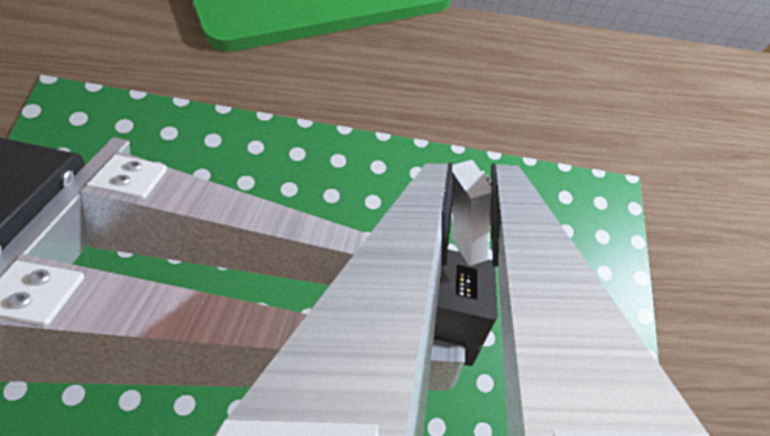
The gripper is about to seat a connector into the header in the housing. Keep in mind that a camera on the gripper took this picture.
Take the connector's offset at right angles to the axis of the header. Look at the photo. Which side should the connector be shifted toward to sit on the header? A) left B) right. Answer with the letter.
B
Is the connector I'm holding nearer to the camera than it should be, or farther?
It's farther than it should be.
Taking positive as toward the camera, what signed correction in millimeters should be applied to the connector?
+4.7 mm
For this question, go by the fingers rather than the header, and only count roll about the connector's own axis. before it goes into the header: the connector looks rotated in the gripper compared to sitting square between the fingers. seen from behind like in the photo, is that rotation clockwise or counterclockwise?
counterclockwise
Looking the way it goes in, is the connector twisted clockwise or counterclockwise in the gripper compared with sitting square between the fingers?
It's twisted counterclockwise in the gripper.
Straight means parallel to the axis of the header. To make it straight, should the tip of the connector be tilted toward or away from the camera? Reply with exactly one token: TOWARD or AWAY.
TOWARD
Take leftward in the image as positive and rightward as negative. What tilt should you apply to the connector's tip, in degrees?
14.5°
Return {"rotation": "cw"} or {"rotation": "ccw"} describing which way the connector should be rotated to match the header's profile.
{"rotation": "cw"}
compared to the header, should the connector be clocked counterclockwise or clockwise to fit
clockwise
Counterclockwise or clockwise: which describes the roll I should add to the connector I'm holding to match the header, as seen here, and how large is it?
Clockwise, 25.4°.
